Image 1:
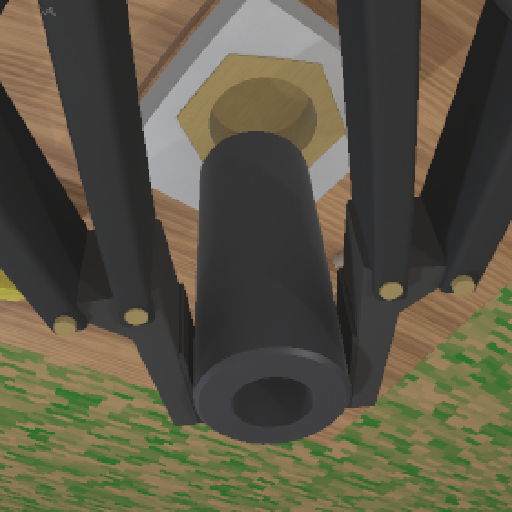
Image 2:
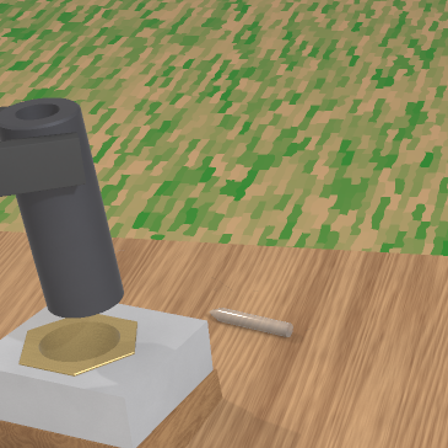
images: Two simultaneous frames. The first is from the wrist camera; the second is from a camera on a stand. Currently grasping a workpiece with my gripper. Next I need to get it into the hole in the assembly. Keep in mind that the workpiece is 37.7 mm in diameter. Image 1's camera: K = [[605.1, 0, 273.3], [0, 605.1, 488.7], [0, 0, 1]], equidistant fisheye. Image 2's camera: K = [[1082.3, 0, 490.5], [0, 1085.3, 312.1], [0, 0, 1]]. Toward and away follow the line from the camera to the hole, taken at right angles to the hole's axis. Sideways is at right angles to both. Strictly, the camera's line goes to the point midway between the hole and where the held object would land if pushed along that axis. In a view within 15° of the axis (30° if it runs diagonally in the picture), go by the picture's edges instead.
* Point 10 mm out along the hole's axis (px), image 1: (265, 136)
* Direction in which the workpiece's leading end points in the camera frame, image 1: [-0.06, -0.87, 0.48]
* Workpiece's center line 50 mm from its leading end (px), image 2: (63, 210)
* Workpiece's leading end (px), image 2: (85, 298)
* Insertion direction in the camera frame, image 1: [-0.08, -0.90, 0.42]
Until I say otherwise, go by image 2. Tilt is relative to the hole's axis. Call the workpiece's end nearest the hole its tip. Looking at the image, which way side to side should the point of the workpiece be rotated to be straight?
Left
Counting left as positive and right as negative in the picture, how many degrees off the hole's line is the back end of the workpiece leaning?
4°
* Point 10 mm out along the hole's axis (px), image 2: (76, 324)
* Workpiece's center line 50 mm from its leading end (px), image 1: (261, 265)
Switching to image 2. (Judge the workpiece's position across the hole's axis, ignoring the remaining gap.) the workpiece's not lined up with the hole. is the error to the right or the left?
to the right
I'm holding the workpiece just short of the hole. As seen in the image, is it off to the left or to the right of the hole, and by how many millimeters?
To the right, 6.4 mm
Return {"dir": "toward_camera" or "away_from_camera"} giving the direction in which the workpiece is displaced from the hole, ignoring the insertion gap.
{"dir": "toward_camera"}
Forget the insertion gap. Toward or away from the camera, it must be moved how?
Away from the camera
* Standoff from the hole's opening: 27.0 mm
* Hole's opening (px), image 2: (79, 341)
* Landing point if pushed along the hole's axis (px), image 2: (93, 343)
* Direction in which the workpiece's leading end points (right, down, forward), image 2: [0.02, 0.85, 0.53]
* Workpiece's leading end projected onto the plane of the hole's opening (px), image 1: (249, 138)
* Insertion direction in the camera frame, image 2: [-0.03, 0.87, 0.50]
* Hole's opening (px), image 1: (263, 123)
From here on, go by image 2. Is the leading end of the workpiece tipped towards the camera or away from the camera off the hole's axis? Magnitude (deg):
Away, 1 deg
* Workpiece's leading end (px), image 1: (254, 177)
